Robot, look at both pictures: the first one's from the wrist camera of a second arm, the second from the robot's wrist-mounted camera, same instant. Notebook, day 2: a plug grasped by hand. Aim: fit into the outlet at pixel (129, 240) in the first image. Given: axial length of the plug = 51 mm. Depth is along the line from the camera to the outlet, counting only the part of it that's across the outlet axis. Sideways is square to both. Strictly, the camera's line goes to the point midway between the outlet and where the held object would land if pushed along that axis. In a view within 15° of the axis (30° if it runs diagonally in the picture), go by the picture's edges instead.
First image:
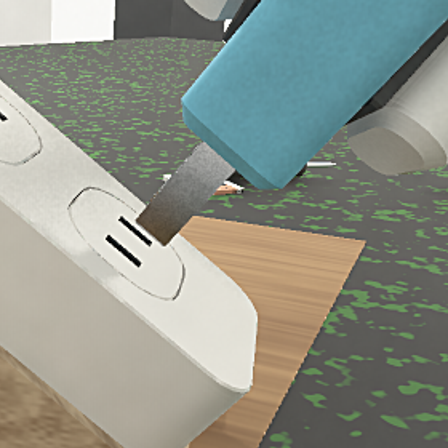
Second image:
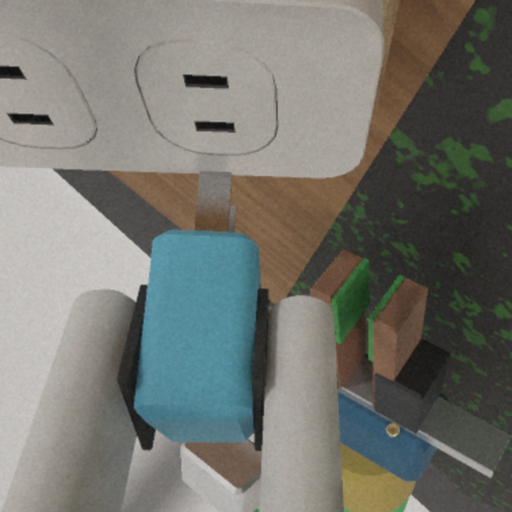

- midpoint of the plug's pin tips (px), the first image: (155, 223)
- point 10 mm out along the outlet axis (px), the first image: (165, 200)
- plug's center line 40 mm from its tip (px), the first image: (346, 9)
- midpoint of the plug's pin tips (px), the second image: (219, 189)
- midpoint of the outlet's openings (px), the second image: (210, 105)
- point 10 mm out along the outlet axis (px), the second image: (207, 148)
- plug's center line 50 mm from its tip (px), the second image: (201, 426)
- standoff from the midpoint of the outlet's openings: 10 mm
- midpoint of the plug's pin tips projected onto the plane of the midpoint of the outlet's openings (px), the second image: (221, 150)
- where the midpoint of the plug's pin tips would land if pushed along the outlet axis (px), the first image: (117, 266)
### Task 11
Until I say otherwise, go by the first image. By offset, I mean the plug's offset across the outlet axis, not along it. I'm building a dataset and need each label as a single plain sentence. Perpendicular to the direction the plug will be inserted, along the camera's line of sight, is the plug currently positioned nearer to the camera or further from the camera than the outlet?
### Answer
It is positioned nearer to the camera.
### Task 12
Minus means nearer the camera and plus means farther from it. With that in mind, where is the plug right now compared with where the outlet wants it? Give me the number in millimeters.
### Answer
-14 mm
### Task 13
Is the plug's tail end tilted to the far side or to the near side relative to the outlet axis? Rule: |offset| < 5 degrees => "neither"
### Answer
neither
